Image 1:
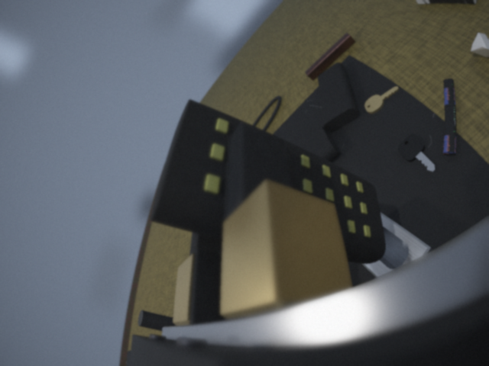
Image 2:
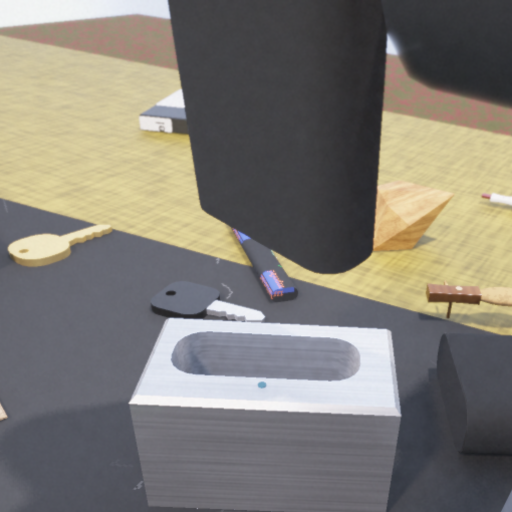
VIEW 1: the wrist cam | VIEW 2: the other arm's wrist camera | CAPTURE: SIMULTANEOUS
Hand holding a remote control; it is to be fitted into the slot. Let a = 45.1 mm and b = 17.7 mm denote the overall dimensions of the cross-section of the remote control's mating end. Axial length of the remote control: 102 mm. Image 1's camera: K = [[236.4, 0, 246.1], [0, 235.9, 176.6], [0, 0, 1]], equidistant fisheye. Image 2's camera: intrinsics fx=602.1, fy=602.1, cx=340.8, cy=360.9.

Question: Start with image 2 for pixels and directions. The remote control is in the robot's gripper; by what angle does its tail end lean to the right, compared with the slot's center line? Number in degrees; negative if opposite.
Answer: -3
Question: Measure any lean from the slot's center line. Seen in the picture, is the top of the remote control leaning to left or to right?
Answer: left
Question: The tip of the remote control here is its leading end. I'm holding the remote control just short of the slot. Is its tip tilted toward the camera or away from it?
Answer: Away from the camera.
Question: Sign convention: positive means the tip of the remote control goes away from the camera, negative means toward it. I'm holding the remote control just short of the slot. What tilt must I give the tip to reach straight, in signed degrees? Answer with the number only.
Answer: -8
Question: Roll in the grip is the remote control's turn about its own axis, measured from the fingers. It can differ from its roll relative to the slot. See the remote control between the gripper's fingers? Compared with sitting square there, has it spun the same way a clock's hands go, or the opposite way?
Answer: It has spun the same way as a clock's hands, by 9°.
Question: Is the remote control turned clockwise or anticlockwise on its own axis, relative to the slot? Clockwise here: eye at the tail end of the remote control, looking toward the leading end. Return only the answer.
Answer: clockwise
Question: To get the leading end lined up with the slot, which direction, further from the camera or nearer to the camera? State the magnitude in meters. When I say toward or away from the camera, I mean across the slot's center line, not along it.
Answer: nearer, 0.0061 m
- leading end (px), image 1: (367, 221)
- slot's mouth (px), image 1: (379, 241)
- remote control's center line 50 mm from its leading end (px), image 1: (298, 197)
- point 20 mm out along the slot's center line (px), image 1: (366, 233)
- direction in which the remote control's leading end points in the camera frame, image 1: [0.87, 0.31, 0.38]
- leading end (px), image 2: (282, 224)
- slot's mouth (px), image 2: (267, 355)
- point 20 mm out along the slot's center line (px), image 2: (266, 282)
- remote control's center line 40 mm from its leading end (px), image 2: (272, 26)
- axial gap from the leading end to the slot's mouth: 0.0313 m
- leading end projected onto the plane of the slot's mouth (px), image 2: (282, 341)
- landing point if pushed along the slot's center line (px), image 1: (388, 235)
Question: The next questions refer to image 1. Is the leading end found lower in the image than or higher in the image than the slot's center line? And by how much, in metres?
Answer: higher, 0.0061 m
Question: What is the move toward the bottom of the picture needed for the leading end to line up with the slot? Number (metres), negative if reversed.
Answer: 0.0061
